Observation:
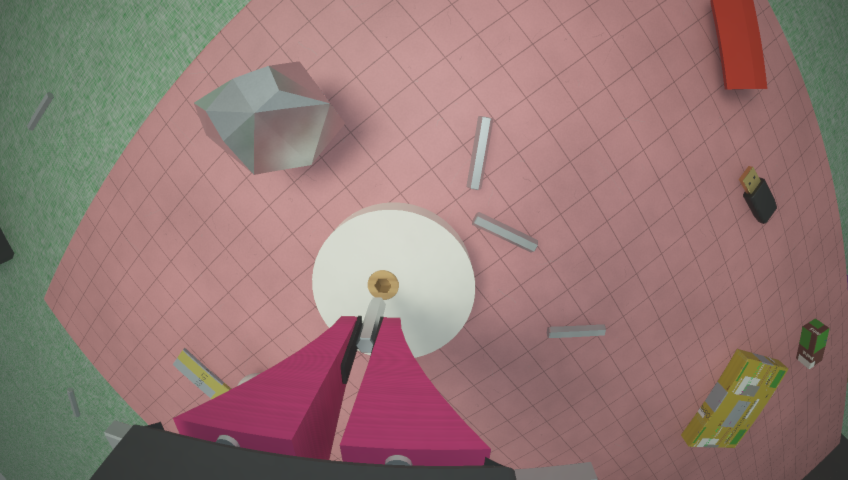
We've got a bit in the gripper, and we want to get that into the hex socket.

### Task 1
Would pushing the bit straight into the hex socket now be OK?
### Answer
Yes. It's lined up and straight, so slide it straight in.
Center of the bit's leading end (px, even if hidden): [377, 303]
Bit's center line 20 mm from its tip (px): [371, 326]
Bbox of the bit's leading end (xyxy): [370, 297, 384, 309]
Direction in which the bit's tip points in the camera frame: [0.02, -0.29, 0.96]
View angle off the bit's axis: 27 degrees
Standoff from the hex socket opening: 18.9 mm
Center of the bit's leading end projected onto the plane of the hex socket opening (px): [382, 285]
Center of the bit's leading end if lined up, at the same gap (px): [377, 303]
